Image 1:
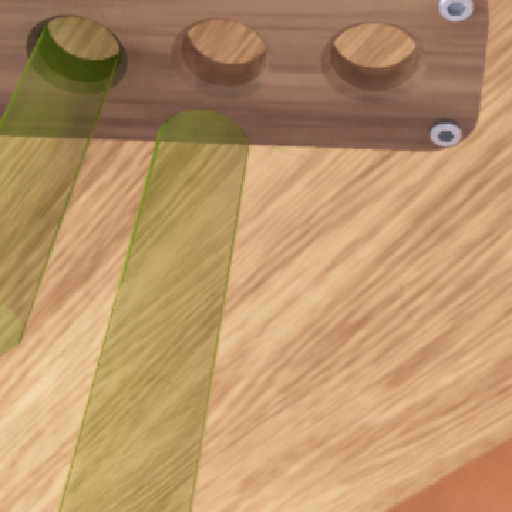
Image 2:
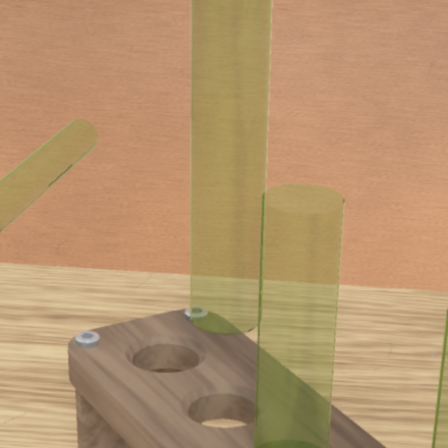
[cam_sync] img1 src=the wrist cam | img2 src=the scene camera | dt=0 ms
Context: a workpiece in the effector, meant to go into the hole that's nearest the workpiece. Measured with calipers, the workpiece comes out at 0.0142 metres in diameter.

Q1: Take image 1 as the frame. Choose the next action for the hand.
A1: It's lined up and straight, so slide it straight in.
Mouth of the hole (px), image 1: (222, 59)
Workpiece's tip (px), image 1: (204, 139)
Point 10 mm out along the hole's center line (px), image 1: (214, 99)
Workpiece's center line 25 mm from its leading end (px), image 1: (176, 271)
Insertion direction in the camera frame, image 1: [0.11, -0.59, 0.80]
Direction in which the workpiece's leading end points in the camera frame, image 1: [0.10, -0.59, 0.80]
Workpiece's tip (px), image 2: (225, 321)
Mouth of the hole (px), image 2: (223, 405)
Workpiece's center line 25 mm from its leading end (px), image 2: (228, 202)
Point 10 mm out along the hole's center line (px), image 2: (224, 362)
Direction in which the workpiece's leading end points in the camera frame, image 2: [-0.05, 0.87, 0.49]
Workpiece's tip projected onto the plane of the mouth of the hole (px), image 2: (224, 405)
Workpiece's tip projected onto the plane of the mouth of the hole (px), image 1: (221, 59)
